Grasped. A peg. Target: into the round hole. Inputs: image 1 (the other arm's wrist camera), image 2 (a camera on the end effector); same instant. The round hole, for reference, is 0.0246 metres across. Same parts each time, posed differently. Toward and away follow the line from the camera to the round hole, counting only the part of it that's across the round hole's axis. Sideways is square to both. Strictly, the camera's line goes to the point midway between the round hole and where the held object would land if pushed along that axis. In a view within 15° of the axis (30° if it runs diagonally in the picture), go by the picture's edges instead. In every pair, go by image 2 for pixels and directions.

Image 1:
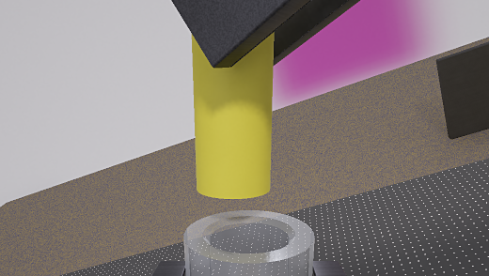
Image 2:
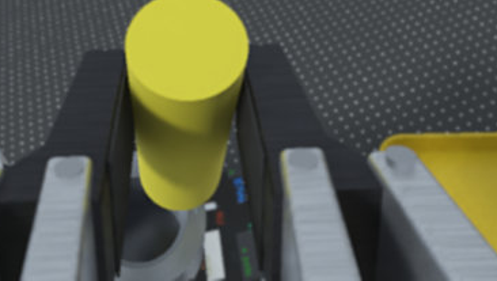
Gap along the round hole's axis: 9.2 mm

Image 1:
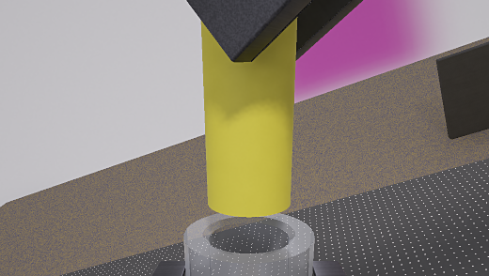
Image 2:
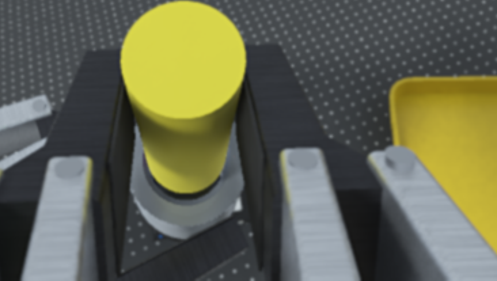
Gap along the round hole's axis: 9.9 mm

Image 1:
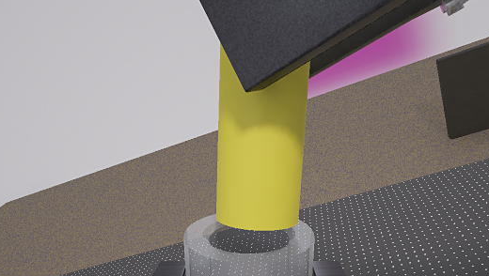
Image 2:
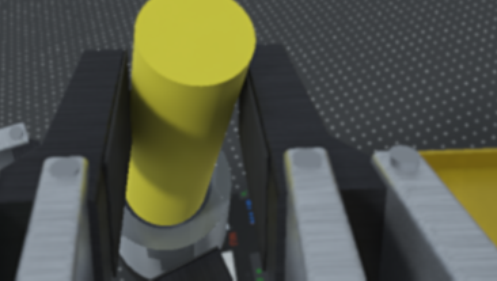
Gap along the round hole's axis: 5.1 mm

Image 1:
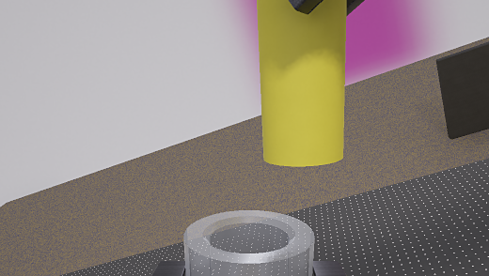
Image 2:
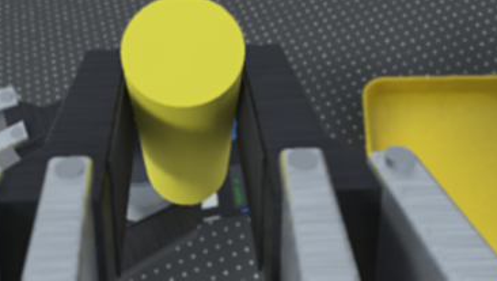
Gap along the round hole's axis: 21.1 mm

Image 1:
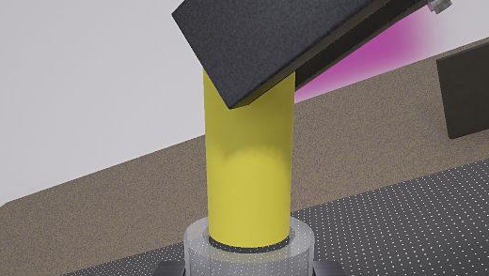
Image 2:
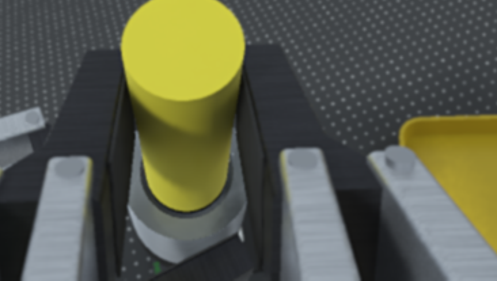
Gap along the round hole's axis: 0.9 mm

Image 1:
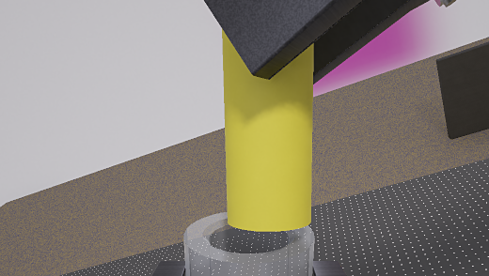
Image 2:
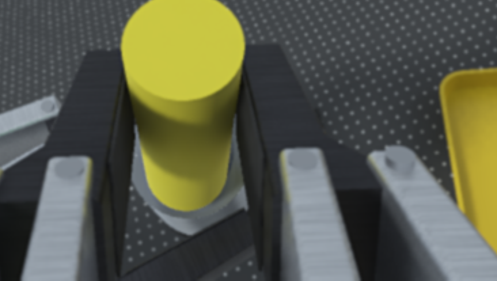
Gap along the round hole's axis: 5.1 mm
